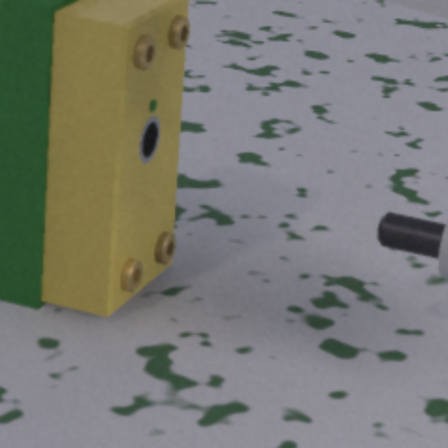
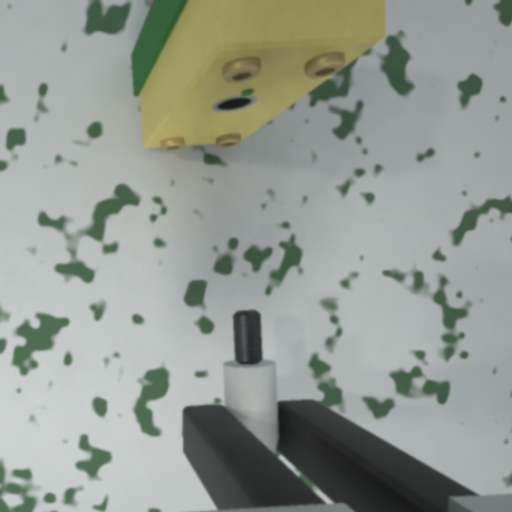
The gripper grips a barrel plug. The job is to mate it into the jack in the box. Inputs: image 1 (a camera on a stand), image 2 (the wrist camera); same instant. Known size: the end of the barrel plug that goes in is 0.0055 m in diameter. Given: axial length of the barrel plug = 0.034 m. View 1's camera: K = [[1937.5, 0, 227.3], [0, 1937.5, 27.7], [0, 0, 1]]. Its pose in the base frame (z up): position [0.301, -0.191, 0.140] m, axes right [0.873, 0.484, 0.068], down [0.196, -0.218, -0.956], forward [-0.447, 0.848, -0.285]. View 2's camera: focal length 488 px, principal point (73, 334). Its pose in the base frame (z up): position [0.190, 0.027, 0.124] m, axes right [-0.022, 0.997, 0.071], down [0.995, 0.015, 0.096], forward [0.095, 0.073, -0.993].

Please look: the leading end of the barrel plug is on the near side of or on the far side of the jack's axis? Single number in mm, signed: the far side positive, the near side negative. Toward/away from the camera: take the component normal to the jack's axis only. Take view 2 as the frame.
9

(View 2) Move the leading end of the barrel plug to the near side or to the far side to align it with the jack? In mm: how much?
near side, 9 mm
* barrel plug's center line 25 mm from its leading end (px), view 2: (251, 428)
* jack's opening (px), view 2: (234, 103)
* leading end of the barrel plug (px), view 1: (381, 228)
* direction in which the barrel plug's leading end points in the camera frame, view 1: [-0.92, -0.17, 0.36]
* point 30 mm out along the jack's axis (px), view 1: (325, 177)
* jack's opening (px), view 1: (149, 139)
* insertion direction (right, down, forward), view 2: [-0.08, -0.99, -0.10]
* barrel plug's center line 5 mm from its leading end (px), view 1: (411, 234)
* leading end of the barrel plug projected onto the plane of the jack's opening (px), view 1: (157, 178)
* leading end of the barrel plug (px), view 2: (246, 310)
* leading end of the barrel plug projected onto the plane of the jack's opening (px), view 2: (237, 117)
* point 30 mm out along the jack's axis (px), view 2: (241, 269)
